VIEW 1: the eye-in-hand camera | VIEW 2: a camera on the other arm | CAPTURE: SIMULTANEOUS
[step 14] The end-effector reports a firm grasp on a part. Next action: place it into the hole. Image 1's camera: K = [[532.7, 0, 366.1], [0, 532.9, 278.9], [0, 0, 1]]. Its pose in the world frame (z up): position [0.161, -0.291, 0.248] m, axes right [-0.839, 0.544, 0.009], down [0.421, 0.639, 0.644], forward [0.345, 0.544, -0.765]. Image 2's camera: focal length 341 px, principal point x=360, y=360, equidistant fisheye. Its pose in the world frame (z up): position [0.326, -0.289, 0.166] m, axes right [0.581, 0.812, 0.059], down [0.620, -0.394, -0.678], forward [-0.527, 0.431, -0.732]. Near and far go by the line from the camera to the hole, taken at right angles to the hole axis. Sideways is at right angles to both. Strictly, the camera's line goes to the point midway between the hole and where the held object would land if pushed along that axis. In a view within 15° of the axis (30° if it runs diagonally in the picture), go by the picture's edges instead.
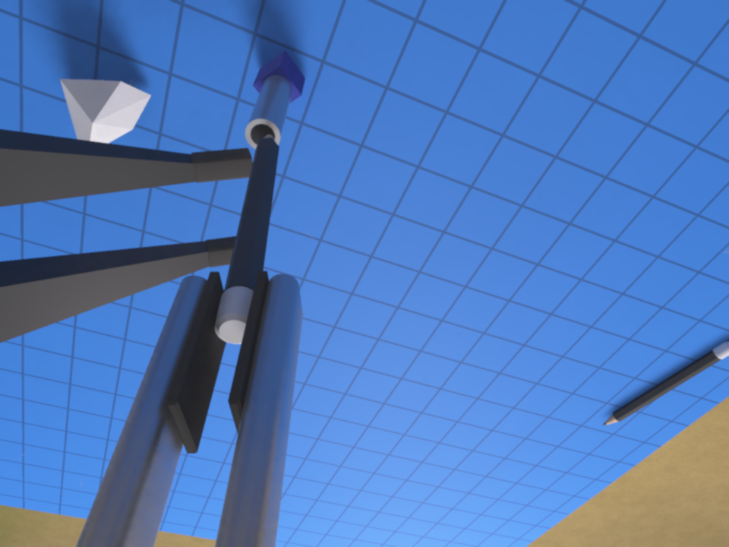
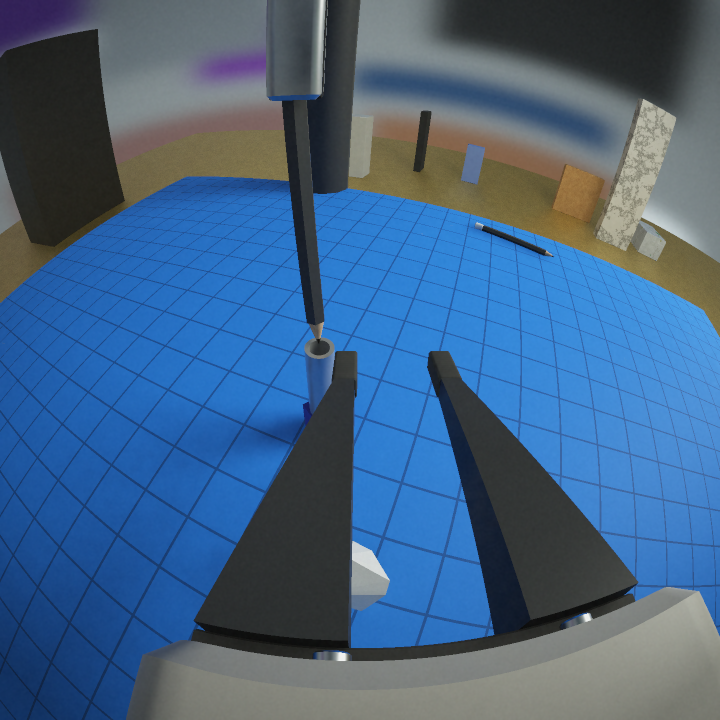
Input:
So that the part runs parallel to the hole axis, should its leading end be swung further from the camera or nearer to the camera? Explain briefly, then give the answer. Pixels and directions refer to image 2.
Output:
Leading end at x=318, y=342
50 mm back along its center line: x=305, y=231
If it were straight, that would be at x=315, y=235
The difference has a component of 5.0 px further from the camera
At about 1.28 px/mm, that's 5.0 / 1.28 = 3.9 mm
Its tail end leans asin(3.9 / 50) = 4° that way, so its leading end points nearer to the camera
Answer: Further
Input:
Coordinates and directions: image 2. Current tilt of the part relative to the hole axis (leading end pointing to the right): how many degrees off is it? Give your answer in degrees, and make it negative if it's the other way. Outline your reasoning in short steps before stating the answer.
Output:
Leading end at x=318, y=342
50 mm back along its center line: x=305, y=231
If it were straight, that would be at x=315, y=235
The difference has a component of 10.3 px to the left
At about 2.97 px/mm, that's 10.3 / 2.97 = 3.5 mm
Its tail end leans asin(3.5 / 50) = 4° that way, so its leading end points to the right
Answer: 4
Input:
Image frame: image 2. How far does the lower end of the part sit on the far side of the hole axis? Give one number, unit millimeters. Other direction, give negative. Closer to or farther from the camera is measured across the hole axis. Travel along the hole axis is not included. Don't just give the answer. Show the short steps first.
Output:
Image 2: leading end at x=318, y=342, hole at x=319, y=347
Image 1: leading end at x=269, y=134, hole at x=262, y=135
Let g be the gap along the axis, d the offset away from image 2's camera, and s the offset to the right in image 2
s ≈ -0.2 mm
In image 2 it looks 2.0 mm out along the axis: 0.71 g + 0.71 d = 2.0
In image 1 it looks 2.3 mm across the axis (right is positive): 0.89 d + 0.45 s = 2.3
Solving: g = 0.1 mm, d = 2.7 mm
Answer: 2.7
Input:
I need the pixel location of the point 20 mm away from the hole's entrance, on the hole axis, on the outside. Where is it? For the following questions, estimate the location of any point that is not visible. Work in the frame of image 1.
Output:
x=254, y=161
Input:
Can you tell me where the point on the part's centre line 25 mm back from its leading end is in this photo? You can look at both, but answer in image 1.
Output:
x=264, y=162
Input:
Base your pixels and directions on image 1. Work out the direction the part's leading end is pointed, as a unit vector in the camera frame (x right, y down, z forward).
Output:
[-0.08, -0.58, 0.81]
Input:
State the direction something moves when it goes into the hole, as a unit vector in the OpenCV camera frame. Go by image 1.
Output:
[-0.01, -0.64, 0.77]
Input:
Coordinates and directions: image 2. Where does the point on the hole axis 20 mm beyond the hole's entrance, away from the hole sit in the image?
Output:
x=318, y=310
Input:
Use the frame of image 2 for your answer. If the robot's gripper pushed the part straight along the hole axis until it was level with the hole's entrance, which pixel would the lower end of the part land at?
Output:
x=318, y=343
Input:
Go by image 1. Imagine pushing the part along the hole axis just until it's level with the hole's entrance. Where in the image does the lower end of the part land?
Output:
x=269, y=134
